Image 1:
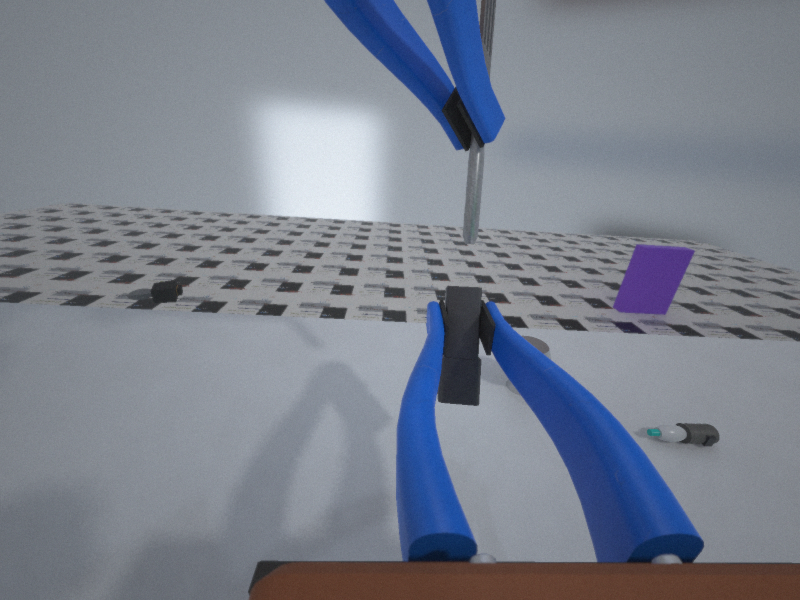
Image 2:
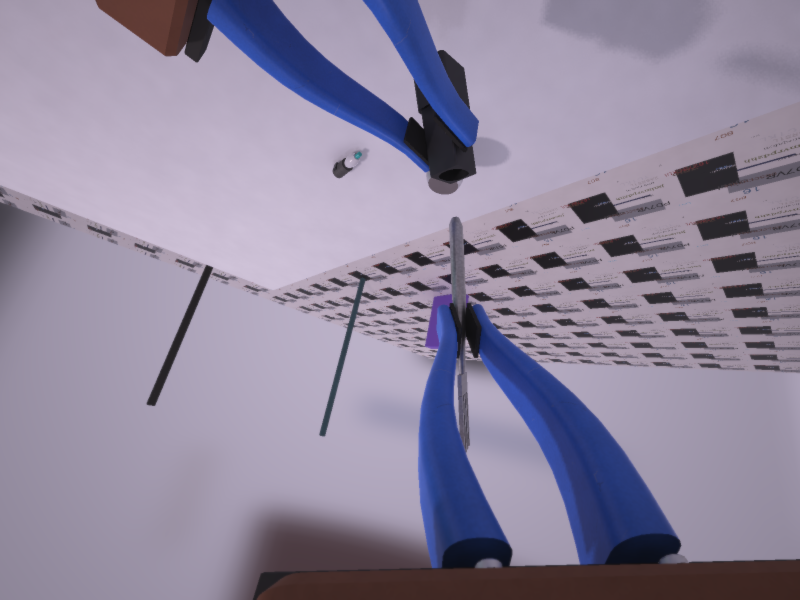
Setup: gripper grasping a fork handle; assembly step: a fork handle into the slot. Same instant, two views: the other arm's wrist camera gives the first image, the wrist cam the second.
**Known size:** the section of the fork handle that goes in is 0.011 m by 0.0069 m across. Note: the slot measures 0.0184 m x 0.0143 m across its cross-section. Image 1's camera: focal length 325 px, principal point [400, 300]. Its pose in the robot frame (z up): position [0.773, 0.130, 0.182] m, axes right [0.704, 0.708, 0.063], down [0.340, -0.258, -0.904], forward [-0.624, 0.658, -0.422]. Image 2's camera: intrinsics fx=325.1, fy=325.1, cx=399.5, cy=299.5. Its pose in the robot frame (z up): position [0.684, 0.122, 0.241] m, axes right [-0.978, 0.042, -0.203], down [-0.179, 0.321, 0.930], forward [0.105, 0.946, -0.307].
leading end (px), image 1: [469, 243]
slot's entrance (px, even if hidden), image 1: [462, 288]
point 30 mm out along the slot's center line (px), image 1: [465, 232]
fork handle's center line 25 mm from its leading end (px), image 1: [473, 195]
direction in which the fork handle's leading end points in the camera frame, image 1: [-0.05, 0.99, 0.15]
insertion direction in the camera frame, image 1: [-0.06, 1.00, -0.03]
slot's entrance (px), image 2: [453, 175]
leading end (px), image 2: [455, 218]
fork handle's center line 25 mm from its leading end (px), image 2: [457, 263]
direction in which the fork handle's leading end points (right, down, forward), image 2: [-0.02, -0.99, 0.13]
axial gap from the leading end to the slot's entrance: 23.8 mm
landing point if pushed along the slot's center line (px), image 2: [449, 176]
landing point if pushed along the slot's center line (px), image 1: [467, 288]

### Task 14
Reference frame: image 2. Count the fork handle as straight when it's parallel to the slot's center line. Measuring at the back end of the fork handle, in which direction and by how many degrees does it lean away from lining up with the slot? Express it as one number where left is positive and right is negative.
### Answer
+5°

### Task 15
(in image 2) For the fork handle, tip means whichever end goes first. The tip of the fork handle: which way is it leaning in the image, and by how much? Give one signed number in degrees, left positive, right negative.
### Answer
-5°

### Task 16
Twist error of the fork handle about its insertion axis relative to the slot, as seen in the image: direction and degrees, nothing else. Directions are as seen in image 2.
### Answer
clockwise 22°

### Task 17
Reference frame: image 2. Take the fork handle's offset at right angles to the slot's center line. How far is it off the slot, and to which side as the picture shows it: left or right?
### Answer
2.3 mm to the left

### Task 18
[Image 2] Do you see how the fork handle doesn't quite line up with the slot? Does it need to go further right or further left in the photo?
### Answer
It needs to go further right.

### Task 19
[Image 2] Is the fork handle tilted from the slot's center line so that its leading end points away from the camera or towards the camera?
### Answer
away

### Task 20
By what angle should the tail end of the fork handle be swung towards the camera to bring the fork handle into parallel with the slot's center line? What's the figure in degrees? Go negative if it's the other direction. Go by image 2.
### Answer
-9

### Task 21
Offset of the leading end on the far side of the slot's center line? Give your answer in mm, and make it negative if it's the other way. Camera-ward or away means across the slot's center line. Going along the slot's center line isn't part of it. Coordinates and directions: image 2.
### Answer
0.6

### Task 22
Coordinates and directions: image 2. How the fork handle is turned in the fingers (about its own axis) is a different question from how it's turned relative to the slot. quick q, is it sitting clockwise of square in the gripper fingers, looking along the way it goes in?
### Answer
no

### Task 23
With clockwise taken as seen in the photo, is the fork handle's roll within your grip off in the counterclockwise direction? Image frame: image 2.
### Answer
Yes
